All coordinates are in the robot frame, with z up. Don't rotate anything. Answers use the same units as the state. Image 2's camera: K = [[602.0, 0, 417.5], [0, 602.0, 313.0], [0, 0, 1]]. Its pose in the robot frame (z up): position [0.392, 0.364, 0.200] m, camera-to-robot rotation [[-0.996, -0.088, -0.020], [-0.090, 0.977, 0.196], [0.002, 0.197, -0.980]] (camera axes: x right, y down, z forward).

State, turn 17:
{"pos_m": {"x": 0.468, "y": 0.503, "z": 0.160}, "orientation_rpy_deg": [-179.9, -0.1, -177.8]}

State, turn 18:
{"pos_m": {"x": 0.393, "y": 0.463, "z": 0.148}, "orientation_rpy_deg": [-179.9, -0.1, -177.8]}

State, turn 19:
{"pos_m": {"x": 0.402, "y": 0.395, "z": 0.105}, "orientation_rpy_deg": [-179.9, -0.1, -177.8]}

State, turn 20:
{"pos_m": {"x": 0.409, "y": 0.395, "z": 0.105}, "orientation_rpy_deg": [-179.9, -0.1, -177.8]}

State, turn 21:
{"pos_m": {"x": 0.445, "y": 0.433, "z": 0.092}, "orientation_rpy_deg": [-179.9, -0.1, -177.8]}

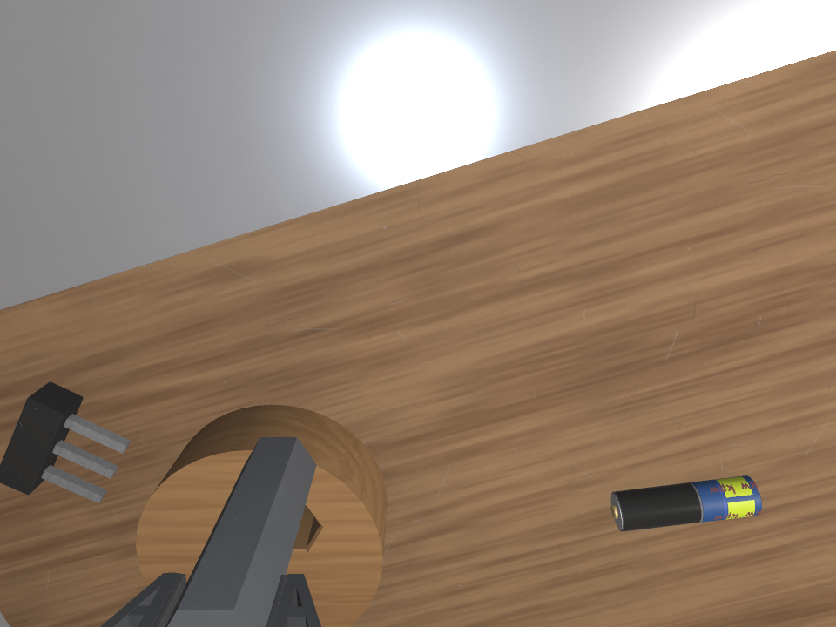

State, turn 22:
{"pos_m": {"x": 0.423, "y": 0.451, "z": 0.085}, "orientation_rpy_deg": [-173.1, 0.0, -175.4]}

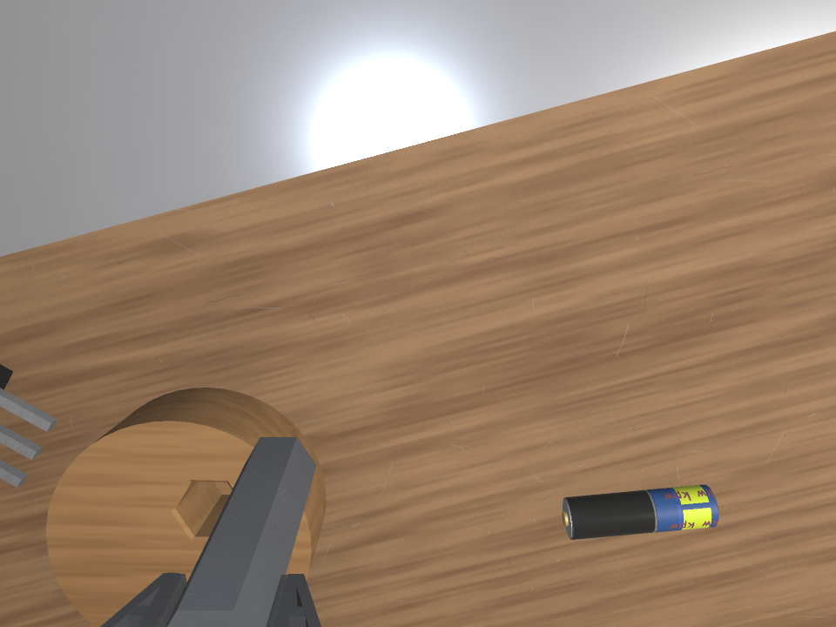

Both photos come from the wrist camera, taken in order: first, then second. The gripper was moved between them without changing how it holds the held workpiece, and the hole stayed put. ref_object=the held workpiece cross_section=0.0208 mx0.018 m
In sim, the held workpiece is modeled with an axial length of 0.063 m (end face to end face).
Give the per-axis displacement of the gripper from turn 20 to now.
{"x": 0.014, "y": 0.056, "z": -0.020}
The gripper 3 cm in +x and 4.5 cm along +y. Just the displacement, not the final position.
{"x": 0.030, "y": 0.045, "z": 0.000}
